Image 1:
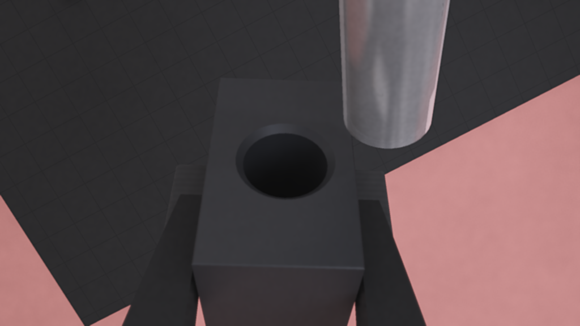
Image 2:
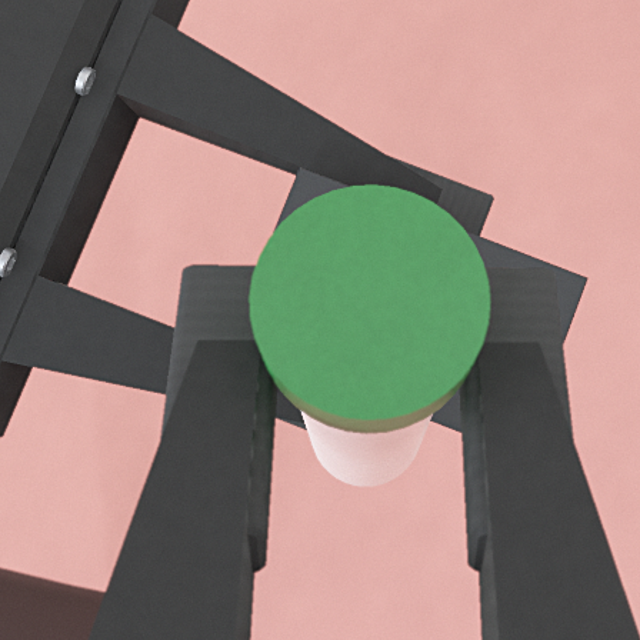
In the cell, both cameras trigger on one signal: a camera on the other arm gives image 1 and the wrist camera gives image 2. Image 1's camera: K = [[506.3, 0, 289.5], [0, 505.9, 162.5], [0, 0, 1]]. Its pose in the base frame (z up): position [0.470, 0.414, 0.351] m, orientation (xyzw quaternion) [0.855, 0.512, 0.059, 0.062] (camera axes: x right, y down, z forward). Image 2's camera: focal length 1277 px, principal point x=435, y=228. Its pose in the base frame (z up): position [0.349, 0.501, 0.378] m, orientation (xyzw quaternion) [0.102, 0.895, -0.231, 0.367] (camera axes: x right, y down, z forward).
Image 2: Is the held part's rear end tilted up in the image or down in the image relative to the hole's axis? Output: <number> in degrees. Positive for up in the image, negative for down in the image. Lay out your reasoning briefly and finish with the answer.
Tip at x=366, y=431
50 mm back along its center line: x=368, y=380
If it were straight, that would be at x=353, y=441
The difference has a component of 61.6 px up in the image
At about 8.59 px/mm, that's 61.6 / 8.59 = 7.2 mm
Its rear end leans asin(7.2 / 50) = 8° that way, so its tip points down in the image
So: 8
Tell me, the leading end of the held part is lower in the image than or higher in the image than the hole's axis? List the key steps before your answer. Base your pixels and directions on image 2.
Tip at x=366, y=431, hole at x=406, y=314
Gap along the axis ≈ 12.1 mm
Pushed straight in, it lands at x=368, y=429
Its miss has a component of 115.1 px down in the image
Scale that way ≈ 6.05 px/mm
Offset = 115.1 / 6.05 = 19.0 mm
So: Lower
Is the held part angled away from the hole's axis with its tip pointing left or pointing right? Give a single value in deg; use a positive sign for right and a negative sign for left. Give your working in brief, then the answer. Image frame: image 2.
Tip at x=366, y=431
50 mm back along its center line: x=368, y=380
If it were straight, that would be at x=353, y=441
The difference has a component of 13.9 px right
At about 8.51 px/mm, that's 13.9 / 8.51 = 1.6 mm
Its rear end leans asin(1.6 / 50) = 2° that way, so its tip points left
So: -2
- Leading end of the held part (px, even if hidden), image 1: x=386, y=119
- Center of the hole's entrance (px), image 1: x=285, y=159
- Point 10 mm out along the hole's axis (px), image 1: x=287, y=126
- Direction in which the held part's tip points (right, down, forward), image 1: [0.11, 0.63, 0.77]
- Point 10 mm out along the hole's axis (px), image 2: x=406, y=310
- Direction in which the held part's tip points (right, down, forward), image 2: [-0.06, 0.27, 0.96]
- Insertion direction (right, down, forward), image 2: [-0.02, 0.13, 0.99]
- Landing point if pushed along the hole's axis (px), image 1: x=376, y=158
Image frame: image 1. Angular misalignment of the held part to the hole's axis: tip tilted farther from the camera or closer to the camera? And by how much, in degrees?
3° farther
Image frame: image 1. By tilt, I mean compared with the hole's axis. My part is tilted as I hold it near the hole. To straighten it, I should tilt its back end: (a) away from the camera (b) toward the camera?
a
